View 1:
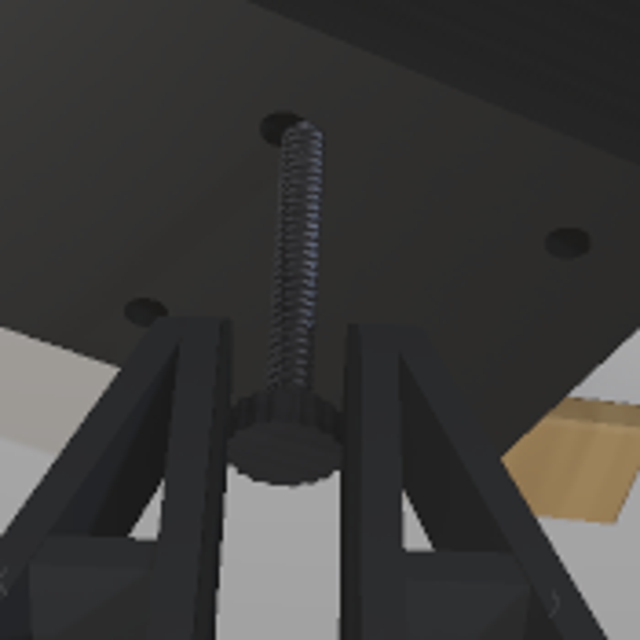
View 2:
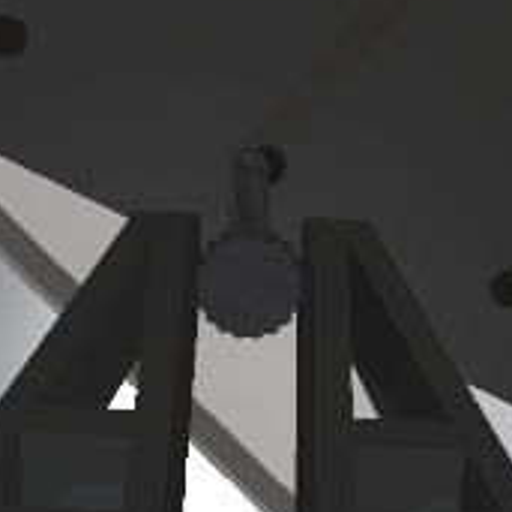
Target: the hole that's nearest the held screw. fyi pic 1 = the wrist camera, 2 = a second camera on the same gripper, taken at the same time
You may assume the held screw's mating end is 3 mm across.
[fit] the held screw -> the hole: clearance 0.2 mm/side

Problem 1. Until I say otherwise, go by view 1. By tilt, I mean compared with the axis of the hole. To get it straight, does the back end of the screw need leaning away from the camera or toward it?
Toward the camera
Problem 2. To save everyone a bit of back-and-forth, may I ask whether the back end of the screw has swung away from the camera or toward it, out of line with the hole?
Away
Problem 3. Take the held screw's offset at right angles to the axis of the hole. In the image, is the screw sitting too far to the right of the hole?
Yes
